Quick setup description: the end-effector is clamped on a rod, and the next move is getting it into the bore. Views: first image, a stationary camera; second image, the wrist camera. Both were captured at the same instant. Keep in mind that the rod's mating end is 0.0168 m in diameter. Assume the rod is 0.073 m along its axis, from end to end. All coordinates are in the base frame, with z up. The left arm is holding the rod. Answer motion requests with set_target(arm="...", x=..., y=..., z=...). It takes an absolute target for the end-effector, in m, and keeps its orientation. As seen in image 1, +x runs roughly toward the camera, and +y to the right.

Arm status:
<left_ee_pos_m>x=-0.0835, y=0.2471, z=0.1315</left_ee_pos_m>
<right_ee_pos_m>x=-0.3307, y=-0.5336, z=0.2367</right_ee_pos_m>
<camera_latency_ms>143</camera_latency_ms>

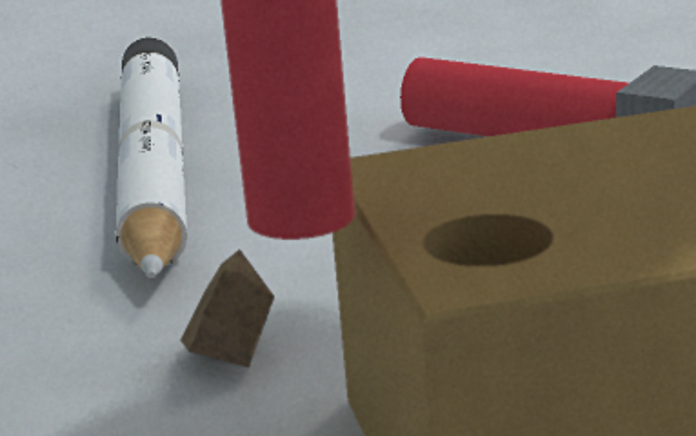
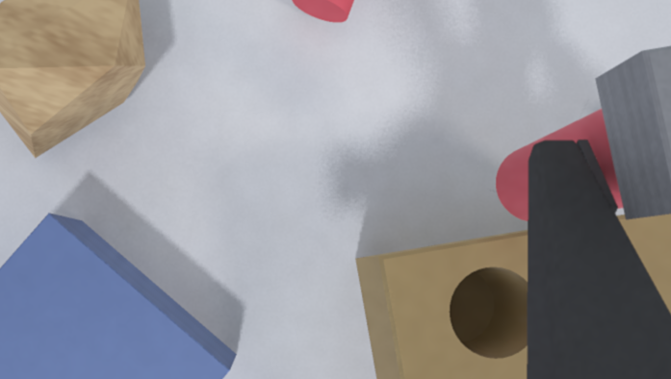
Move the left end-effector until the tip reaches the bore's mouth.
set_target(arm="left", x=-0.0780, y=0.2760, z=0.1287)
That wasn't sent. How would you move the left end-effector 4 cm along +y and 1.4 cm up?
set_target(arm="left", x=-0.0835, y=0.2871, z=0.1455)
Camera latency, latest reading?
143 ms
